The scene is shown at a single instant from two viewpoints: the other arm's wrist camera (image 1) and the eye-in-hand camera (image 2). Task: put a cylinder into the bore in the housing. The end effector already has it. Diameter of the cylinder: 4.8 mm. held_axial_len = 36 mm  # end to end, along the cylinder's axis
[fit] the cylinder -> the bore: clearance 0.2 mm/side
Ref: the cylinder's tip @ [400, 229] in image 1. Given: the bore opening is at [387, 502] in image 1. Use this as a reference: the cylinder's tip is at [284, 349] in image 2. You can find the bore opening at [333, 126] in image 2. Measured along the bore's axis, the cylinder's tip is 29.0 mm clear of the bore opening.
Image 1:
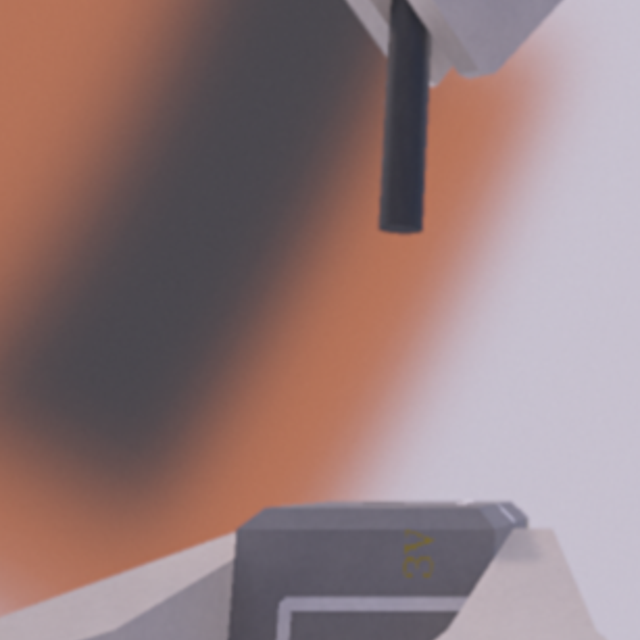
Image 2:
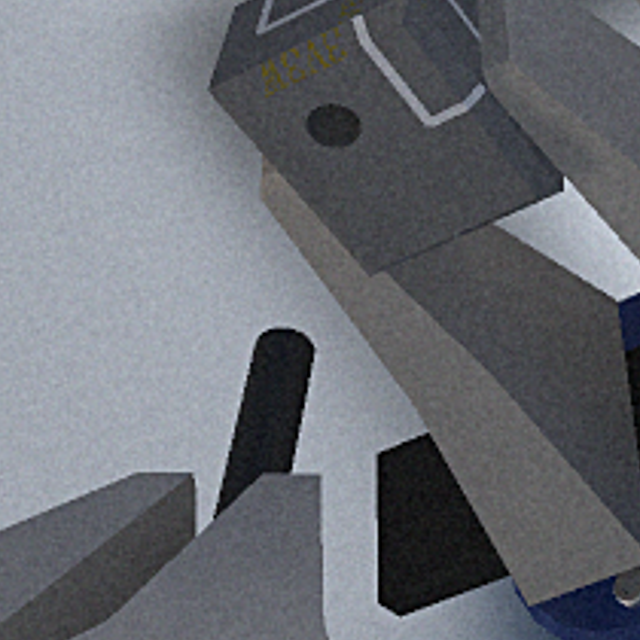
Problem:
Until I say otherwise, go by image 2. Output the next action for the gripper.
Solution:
It's lined up and straight, so slide it straight in.

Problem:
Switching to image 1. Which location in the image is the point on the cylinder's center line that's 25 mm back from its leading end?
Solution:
[411, 15]

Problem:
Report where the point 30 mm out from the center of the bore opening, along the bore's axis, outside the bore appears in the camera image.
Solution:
[401, 220]

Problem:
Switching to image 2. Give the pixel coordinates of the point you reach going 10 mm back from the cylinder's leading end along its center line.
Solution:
[263, 445]

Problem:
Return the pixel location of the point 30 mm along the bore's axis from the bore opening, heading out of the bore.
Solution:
[283, 358]

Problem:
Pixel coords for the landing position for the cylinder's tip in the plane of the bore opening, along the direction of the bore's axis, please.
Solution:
[333, 126]

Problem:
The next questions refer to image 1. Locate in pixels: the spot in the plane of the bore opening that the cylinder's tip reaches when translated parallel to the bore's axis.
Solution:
[386, 502]
